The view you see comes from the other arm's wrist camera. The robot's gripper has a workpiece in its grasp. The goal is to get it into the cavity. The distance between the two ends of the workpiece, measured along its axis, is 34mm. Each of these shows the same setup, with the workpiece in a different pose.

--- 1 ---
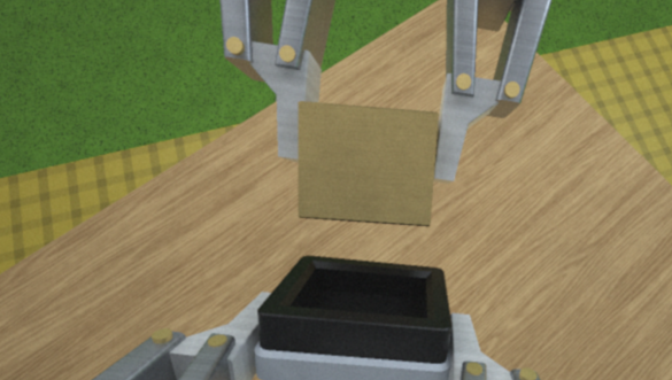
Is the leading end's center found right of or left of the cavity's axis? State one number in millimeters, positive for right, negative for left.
+0.3
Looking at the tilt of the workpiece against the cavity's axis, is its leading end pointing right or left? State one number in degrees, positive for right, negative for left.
+1
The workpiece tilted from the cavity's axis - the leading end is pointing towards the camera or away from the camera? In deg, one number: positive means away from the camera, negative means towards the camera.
-9
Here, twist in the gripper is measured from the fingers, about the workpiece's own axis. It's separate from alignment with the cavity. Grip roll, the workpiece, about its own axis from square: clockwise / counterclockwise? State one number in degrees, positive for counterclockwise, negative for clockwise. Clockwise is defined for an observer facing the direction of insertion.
-1
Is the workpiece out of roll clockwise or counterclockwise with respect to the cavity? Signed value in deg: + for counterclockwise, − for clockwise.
0

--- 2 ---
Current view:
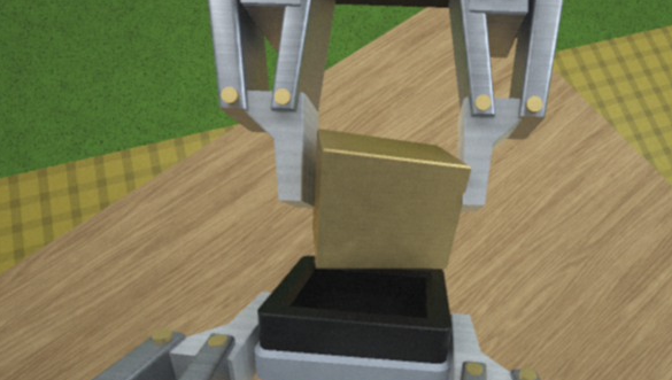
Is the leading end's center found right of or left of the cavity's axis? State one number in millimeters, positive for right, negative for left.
+2.9
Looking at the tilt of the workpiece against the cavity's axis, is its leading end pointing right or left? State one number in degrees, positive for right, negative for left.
-4
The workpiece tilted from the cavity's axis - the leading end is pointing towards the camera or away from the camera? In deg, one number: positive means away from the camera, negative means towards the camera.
+5
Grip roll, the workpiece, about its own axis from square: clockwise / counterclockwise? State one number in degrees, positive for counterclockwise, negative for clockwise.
+18
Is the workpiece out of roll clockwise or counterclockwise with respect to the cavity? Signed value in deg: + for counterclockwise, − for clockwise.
+18

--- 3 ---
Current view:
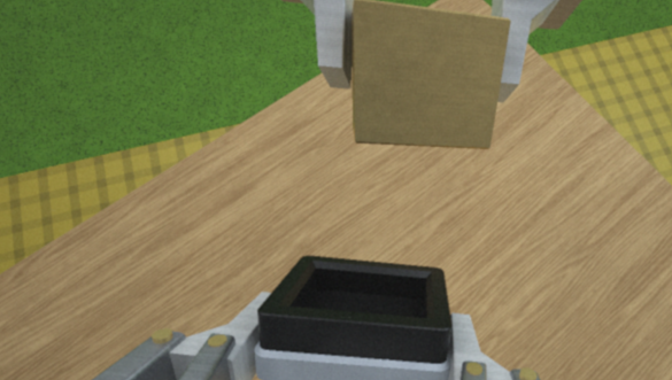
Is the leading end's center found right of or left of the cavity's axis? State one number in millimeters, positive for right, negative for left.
+13.2
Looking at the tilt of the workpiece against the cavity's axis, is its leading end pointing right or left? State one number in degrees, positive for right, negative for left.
+2
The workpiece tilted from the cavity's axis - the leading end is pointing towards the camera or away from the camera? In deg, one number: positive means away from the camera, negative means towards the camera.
+6
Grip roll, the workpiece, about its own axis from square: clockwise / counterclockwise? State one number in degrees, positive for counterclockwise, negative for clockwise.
+10
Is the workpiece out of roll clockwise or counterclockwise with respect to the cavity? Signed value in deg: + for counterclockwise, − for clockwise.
+12

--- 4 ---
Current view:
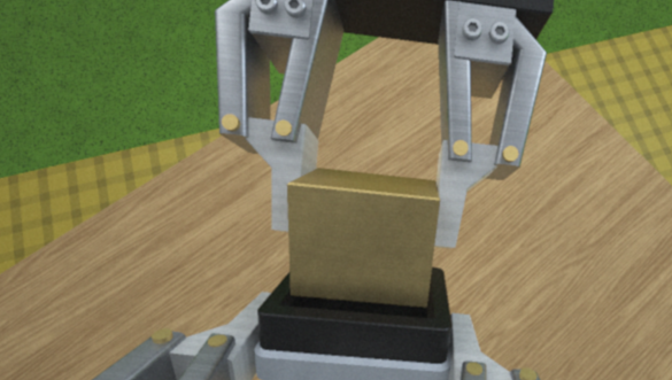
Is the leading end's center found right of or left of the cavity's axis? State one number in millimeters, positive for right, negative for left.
0.0
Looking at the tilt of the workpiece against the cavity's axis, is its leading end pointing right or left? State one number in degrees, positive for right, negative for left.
0
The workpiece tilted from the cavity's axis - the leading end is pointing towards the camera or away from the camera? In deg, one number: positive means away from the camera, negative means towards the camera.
0
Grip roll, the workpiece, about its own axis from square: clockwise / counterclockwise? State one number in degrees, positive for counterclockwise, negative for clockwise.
0
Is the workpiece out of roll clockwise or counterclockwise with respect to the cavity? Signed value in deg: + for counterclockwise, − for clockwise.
0
